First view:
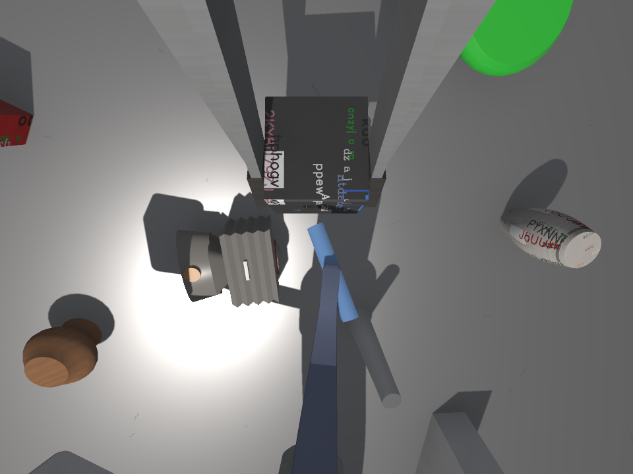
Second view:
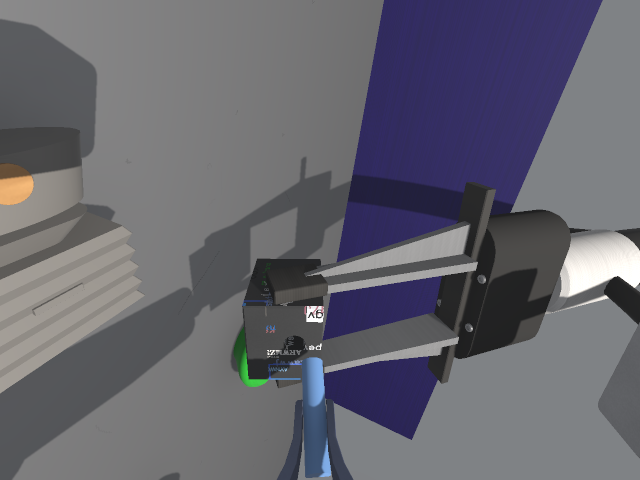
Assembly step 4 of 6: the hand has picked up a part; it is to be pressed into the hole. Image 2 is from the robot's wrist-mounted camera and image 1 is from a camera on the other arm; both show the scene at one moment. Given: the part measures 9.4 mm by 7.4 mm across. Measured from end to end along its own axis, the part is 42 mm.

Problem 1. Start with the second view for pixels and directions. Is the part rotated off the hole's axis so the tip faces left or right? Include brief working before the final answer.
Tip at [311, 362]
30 mm back along its center line: [316, 437]
If it were straight, that would be at [312, 423]
The difference has a component of 4.6 px right
At about 2.66 px/mm, that's 4.6 / 2.66 = 1.7 mm
Its tail end leans asin(1.7 / 30) = 3° that way, so its tip points left
So: Left

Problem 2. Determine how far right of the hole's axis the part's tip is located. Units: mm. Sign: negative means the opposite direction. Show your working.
Tip at [311, 362], hole at [294, 344]
Gap along the axis ≈ 10.0 mm
Pushed straight in, it lands at [311, 346]
Its miss has a component of 17.4 px right
Scale that way ≈ 2.1 px/mm
Offset = 17.4 / 2.1 = 8.3 mm
So: +8.3

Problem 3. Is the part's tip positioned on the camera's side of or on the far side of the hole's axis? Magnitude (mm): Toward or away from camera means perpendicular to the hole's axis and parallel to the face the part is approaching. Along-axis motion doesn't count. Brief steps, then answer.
The second view: tip at [311, 362], hole at [294, 344]
The first view: tip at [317, 225], hole at [314, 206]
Let g be the gap along the axis, d the offset away from the second view's camera, and s the offset to the right in the second view
s ≈ 8.3 mm
In the second view it looks 7.2 mm out along the axis: 0.67 g + 0.74 d - 0.03 s = 7.2
In the first view it looks 8.4 mm out along the axis: 0.99 g - 0.17 s = 8.4
Solving: g = 9.9 mm, d = 1.1 mm
So: Far side, 1.1 mm

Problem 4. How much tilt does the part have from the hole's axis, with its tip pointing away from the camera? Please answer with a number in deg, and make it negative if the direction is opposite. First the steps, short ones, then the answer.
If it were straight, the part would be seen about 45° from end-on
It's seen about 65° from end-on
Its tail end leans 65 - 45 = 20° away from the camera, so its tip points towards the camera
So: -20
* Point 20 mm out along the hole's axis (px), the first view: [314, 249]
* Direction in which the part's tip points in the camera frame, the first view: [-0.35, -0.93, 0.12]
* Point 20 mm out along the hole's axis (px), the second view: [292, 377]
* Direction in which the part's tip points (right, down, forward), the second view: [-0.07, -0.70, 0.71]
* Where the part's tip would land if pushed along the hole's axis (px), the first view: [317, 203]

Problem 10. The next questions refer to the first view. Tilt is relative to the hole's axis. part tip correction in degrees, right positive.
20
